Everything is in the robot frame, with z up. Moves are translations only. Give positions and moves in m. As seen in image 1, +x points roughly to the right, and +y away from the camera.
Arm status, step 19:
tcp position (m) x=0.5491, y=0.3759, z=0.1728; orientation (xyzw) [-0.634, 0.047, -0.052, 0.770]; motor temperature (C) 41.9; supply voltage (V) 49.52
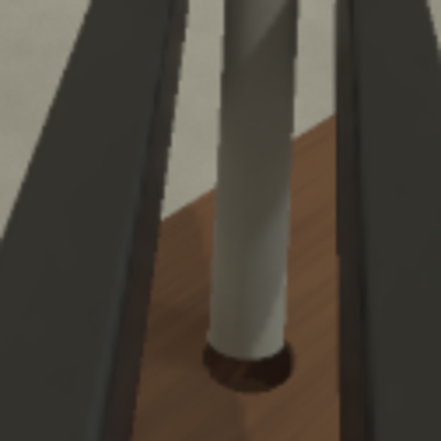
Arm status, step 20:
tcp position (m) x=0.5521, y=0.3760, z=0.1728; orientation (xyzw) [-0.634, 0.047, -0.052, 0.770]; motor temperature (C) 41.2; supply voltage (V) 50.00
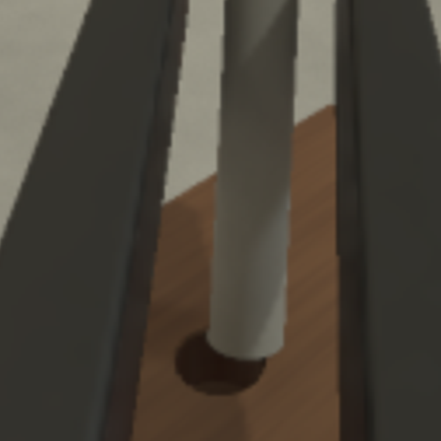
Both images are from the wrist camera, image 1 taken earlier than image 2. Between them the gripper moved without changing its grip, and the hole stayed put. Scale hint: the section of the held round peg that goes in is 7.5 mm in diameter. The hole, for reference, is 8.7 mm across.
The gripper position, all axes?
x=0.5521, y=0.3760, z=0.1728

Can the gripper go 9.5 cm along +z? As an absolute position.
x=0.5521, y=0.3760, z=0.2678
